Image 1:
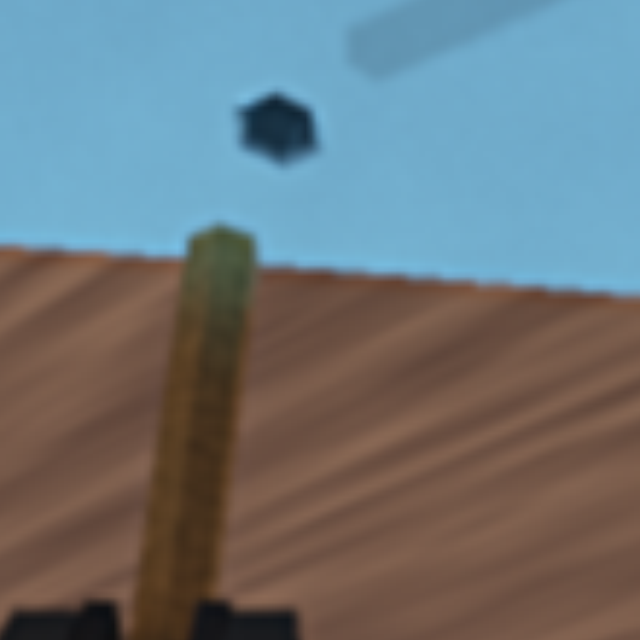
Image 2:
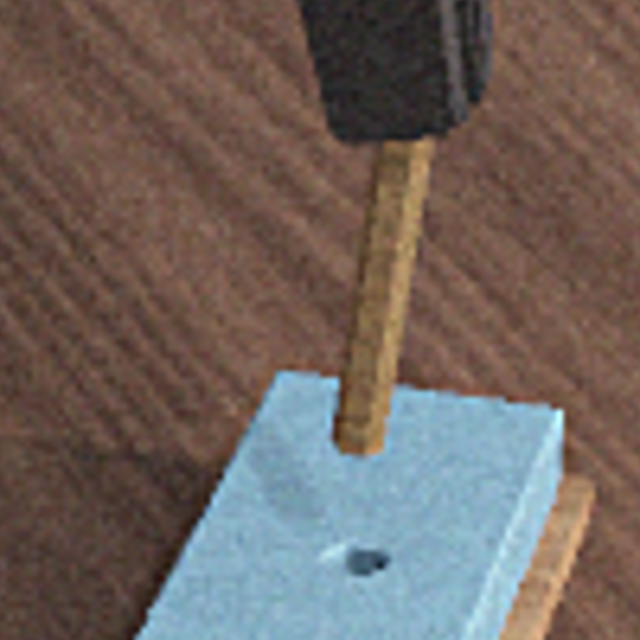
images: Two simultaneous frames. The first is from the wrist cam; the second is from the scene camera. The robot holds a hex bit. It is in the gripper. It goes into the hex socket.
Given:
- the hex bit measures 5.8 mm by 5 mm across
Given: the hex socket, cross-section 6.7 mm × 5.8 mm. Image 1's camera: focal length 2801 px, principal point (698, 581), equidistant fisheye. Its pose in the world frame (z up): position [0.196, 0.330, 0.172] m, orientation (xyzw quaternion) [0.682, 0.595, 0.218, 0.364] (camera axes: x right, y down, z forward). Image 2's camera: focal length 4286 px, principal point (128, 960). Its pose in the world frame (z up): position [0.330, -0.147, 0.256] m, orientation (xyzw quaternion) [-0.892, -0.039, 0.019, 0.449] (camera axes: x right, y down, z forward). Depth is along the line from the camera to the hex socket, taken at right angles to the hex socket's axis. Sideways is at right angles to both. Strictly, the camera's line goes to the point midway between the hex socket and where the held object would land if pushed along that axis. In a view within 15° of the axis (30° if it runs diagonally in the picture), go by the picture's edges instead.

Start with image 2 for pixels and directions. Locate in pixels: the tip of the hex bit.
(356, 448)
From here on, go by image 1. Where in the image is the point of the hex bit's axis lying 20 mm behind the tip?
(194, 462)
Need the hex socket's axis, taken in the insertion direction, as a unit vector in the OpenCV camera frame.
[0.14, -0.76, 0.64]
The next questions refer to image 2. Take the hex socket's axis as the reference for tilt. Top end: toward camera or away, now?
away
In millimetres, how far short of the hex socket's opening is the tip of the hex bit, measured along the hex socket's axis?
13.7 mm
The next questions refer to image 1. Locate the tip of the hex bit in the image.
(224, 245)
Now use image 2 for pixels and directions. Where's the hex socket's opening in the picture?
(357, 558)
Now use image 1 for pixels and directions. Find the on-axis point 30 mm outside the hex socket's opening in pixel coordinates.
(175, 411)
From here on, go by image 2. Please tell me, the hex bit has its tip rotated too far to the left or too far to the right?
Too far to the left.
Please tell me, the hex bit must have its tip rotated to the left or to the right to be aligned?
To the right.
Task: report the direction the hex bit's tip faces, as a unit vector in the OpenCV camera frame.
[-0.12, 0.86, 0.50]
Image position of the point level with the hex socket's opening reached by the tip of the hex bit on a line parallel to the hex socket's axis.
(351, 560)
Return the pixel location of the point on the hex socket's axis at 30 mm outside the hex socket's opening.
(367, 308)
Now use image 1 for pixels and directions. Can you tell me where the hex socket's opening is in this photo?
(278, 129)
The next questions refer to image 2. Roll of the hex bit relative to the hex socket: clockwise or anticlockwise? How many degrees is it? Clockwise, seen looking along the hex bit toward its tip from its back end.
clockwise, 1°
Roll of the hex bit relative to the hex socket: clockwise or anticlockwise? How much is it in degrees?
clockwise, 1°
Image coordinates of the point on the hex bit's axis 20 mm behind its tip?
(384, 270)
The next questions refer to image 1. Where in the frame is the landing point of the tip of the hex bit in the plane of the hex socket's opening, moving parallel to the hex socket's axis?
(270, 124)
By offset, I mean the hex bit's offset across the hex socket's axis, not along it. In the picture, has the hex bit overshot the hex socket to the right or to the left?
It has overshot to the left.
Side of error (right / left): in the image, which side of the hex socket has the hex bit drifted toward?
Left
